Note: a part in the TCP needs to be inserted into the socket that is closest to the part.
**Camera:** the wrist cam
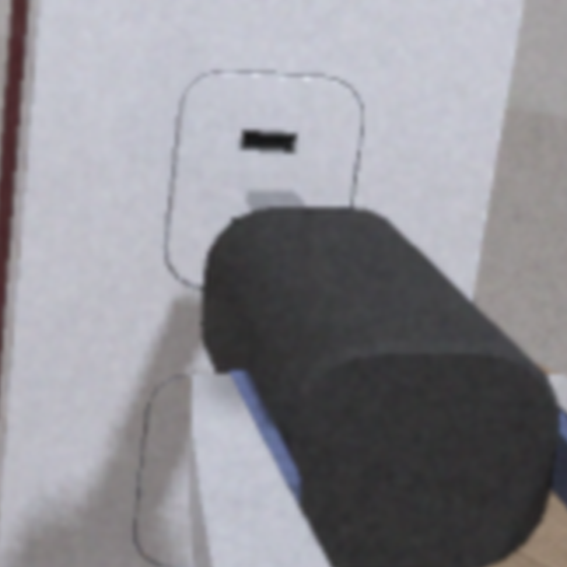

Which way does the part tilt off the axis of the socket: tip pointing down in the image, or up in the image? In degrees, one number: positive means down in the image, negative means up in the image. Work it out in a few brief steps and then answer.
Tip at (266, 241)
50 mm back along its center line: (393, 428)
If it were straight, that would be at (388, 419)
The difference has a component of 9.9 px down in the image
At about 10.03 px/mm, that's 9.9 / 10.03 = 1.0 mm
Its back end leans asin(1.0 / 50) = 1° that way, so its tip points up in the image
=> -1
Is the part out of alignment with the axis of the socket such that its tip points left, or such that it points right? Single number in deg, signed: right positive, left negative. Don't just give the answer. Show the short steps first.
Tip at (266, 241)
50 mm back along its center line: (393, 428)
If it were straight, that would be at (388, 419)
The difference has a component of 6.1 px right
At about 10.96 px/mm, that's 6.1 / 10.96 = 0.6 mm
Its back end leans asin(0.6 / 50) = 1° that way, so its tip points left
=> -1
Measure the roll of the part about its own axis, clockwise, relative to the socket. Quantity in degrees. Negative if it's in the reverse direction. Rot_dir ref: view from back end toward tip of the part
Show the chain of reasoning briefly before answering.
Across its tip, its midline runs from (242, 241) to (290, 241)
Matched to the socket, that would run from (242, 239) to (290, 242)
So it's rolled about 4° counterclockwise
=> -4
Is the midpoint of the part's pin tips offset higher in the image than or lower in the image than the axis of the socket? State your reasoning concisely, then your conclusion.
Tip at (266, 241), socket at (262, 185)
Gap along the axis ≈ 9.6 mm
Pushed straight in, it lands at (251, 218)
Its miss has a component of 33.6 px down in the image
Scale that way ≈ 6.84 px/mm
Offset = 33.6 / 6.84 = 4.9 mm
=> Lower
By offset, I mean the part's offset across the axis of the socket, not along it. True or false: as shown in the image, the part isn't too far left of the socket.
False
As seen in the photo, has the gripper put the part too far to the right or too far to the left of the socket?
It has put it too far to the left.
